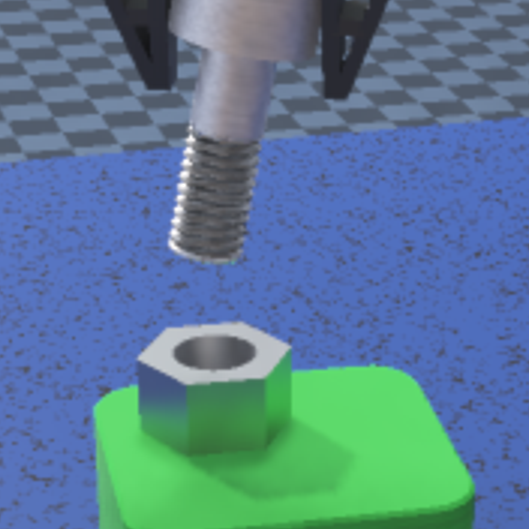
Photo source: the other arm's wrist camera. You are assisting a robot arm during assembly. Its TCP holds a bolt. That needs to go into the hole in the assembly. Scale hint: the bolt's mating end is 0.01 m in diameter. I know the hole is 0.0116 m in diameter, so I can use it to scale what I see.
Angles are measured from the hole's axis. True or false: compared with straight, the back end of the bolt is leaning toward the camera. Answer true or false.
false
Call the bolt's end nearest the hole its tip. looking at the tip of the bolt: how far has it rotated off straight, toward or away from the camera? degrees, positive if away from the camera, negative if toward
-4°
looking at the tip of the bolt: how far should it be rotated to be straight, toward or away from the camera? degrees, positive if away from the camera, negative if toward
+4°
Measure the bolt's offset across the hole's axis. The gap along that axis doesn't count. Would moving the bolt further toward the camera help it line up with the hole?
No
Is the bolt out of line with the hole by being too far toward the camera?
Yes
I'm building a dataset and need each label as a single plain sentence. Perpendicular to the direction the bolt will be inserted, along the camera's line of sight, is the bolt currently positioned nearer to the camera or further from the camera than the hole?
It is positioned nearer to the camera.
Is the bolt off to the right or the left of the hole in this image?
The left
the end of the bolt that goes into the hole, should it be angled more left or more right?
right
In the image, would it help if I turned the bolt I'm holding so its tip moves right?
Yes
